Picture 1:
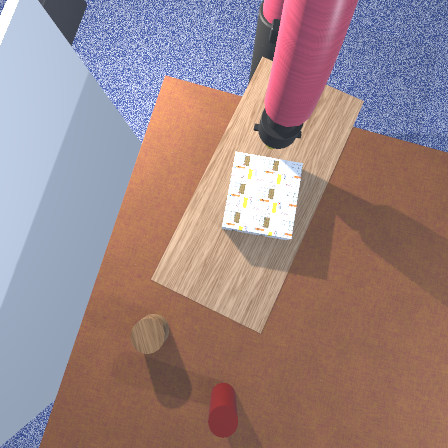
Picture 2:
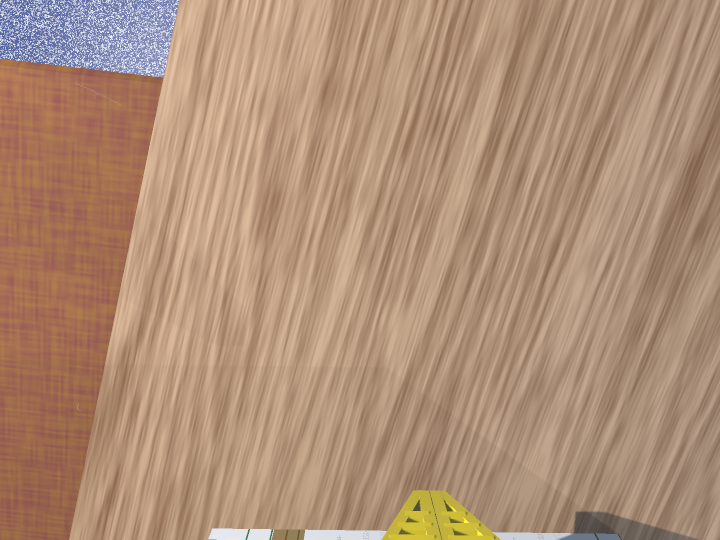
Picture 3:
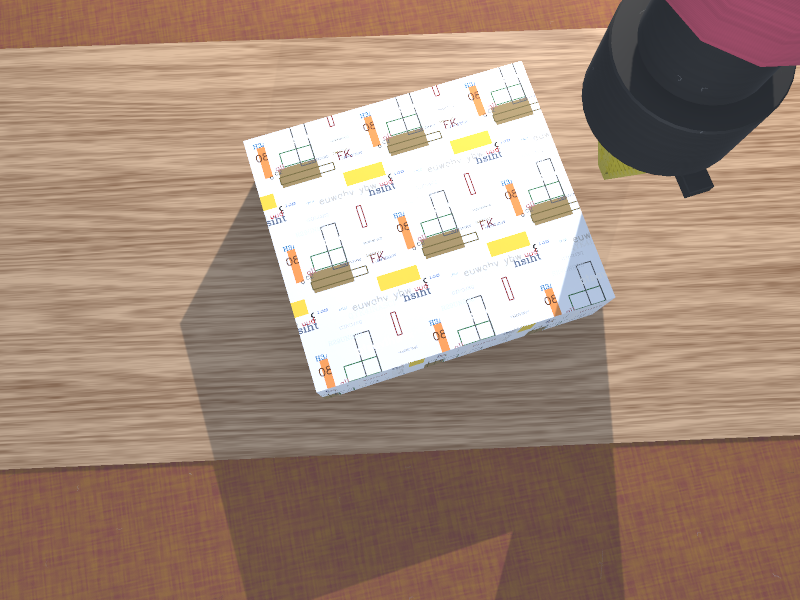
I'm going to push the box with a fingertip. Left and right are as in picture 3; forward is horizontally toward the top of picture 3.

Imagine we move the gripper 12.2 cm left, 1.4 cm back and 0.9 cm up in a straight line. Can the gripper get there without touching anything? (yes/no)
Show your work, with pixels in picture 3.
Path of the gripper's tip: [611, 169] to [383, 187]
Height above the table: 3.1 cm to 4.0 cm
After 2.1 cm, a finger hits the box at [559, 157].
Answer: no
